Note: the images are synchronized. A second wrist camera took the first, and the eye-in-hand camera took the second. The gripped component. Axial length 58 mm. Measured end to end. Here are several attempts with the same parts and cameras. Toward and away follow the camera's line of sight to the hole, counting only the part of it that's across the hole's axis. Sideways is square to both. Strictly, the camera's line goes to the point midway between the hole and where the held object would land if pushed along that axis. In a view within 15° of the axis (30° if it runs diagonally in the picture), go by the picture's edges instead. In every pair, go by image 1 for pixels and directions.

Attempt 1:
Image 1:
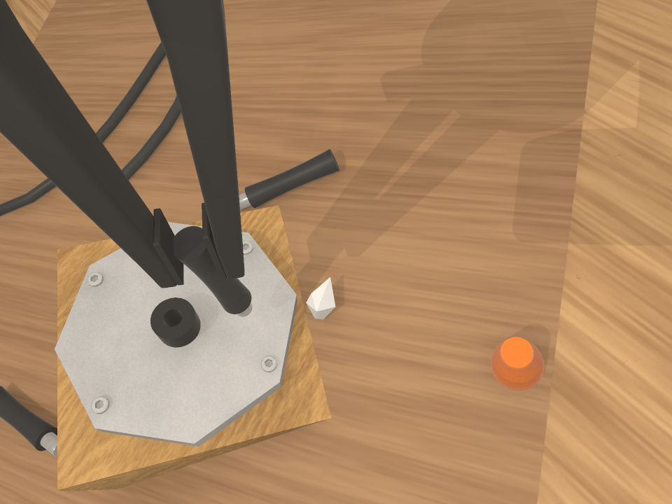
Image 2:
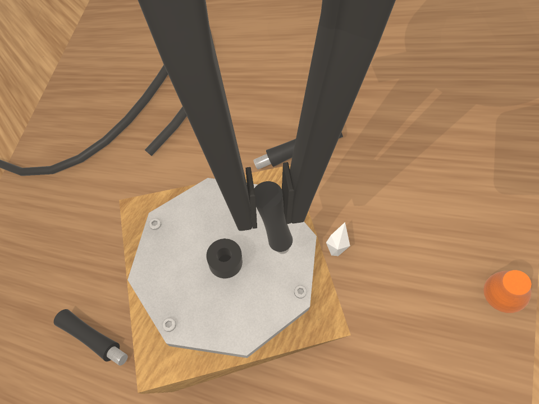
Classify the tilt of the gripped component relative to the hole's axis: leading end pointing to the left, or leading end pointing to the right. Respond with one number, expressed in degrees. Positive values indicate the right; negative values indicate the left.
+8
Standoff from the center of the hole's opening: 6 mm

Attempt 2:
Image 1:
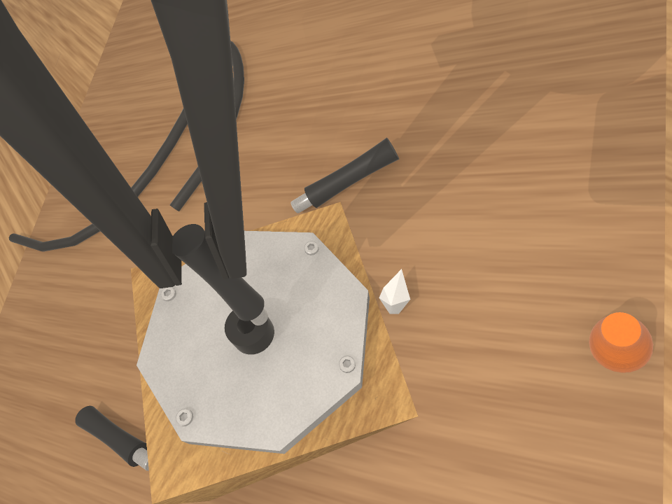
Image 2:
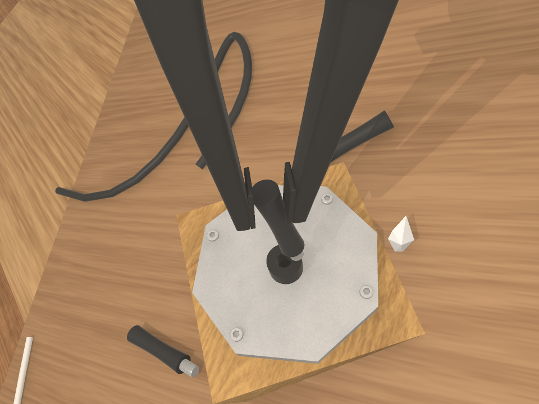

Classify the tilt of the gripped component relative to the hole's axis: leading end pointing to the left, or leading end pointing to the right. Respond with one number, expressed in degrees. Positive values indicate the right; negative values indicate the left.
+8

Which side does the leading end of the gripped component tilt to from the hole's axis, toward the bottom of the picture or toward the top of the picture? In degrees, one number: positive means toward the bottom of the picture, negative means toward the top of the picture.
+4
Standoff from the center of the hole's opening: 4 mm

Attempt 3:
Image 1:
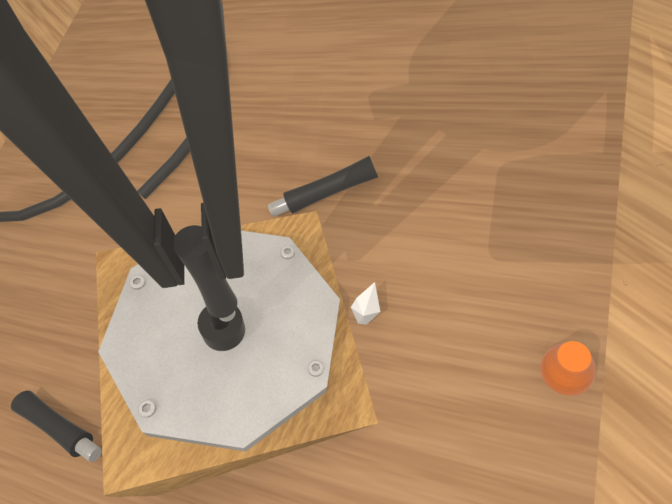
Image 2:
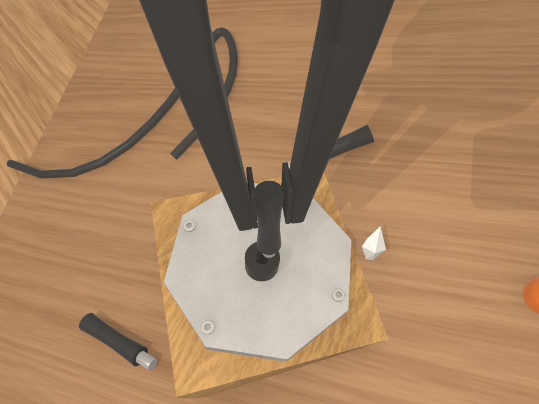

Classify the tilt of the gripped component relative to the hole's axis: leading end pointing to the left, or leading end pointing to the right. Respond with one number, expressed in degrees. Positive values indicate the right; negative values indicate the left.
+2
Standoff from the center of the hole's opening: 4 mm

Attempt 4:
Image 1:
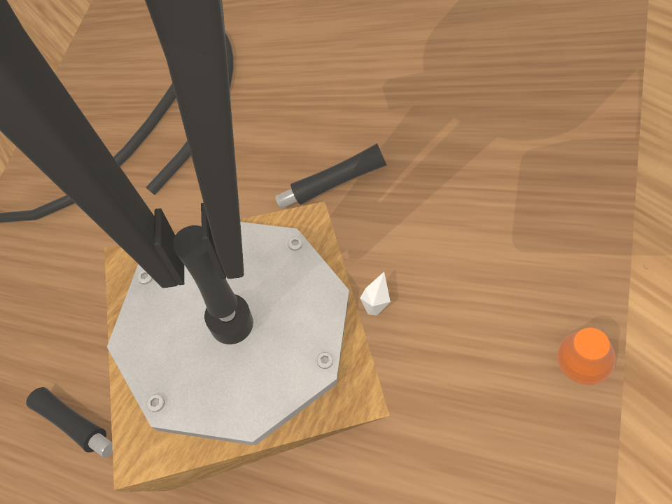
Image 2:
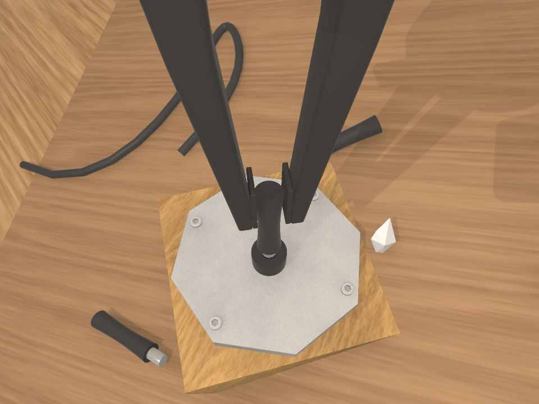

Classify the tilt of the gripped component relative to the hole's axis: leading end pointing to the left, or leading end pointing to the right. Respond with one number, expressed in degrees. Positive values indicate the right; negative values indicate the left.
0

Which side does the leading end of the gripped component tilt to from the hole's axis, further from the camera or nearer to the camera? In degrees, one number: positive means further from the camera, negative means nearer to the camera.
0
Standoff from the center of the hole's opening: 0 mm

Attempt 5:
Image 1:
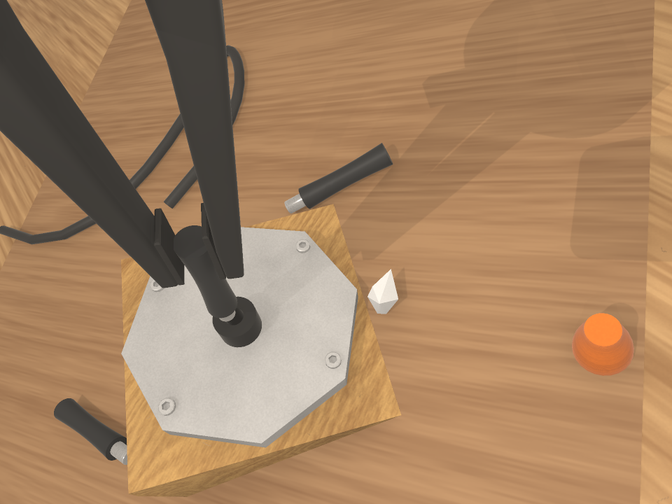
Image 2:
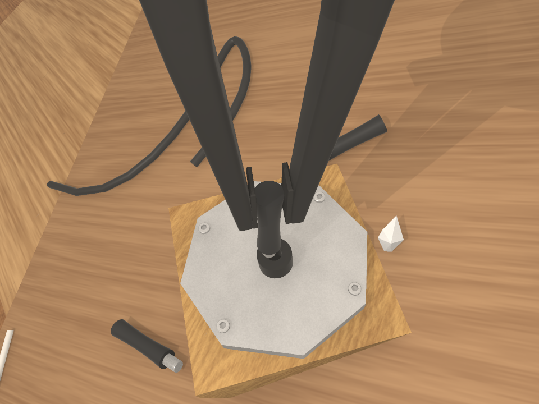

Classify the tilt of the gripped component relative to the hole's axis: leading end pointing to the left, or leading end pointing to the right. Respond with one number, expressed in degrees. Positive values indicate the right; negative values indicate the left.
-5

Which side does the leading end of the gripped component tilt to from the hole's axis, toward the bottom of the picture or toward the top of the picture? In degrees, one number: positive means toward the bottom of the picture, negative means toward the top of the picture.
-2
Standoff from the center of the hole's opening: 3 mm
